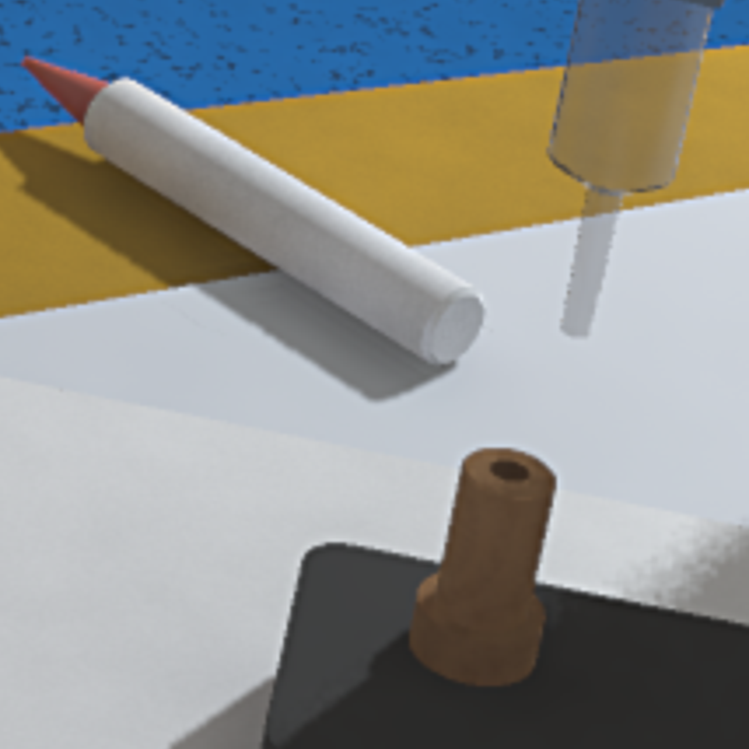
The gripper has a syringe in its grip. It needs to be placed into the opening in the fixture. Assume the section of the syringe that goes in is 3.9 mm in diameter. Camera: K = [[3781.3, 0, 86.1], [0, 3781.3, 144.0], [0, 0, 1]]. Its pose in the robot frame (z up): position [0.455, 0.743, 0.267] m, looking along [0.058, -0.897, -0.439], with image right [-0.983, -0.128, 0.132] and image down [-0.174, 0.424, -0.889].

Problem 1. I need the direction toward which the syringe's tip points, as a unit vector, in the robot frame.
[0.00, 0.00, -1.00]

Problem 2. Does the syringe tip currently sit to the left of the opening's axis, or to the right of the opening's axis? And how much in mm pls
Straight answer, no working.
right, 4 mm

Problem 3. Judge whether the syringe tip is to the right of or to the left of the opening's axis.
right

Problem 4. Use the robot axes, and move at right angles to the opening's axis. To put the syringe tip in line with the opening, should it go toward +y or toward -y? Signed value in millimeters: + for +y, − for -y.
-19

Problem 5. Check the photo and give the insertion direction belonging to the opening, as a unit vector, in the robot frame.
[0.00, 0.00, -1.00]

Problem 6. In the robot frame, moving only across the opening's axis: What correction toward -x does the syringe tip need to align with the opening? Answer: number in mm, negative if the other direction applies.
-2

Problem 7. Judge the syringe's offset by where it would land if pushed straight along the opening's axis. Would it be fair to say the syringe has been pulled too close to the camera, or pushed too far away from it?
pulled
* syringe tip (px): [574, 331]
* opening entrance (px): [509, 471]
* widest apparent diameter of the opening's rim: 41 px
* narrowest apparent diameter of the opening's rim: 20 px
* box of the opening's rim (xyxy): [489, 460, 530, 482]
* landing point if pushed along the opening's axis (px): [524, 561]
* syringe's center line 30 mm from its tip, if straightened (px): [628, 84]
